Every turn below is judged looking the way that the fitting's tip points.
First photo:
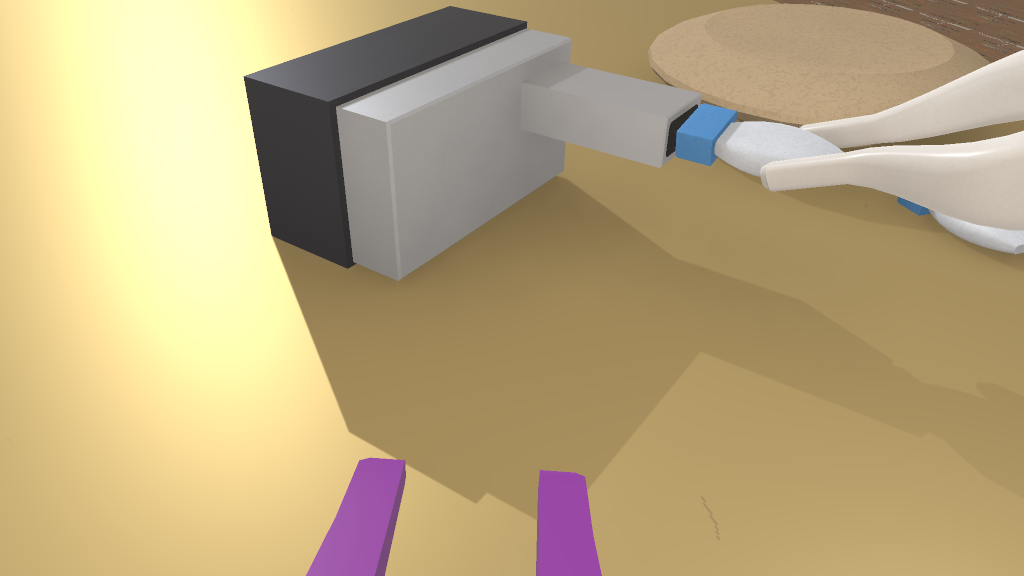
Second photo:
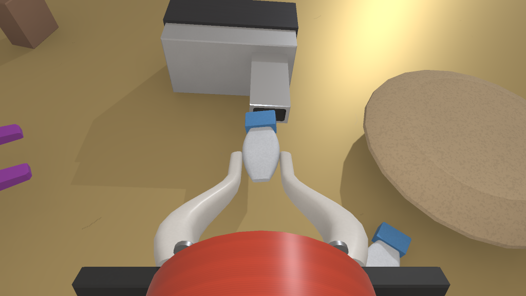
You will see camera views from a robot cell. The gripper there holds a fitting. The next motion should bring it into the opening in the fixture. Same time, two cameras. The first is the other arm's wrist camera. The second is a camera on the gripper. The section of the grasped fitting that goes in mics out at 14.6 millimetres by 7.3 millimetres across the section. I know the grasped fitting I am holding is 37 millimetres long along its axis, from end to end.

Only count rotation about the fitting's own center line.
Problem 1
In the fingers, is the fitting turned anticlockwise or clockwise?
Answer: Anticlockwise
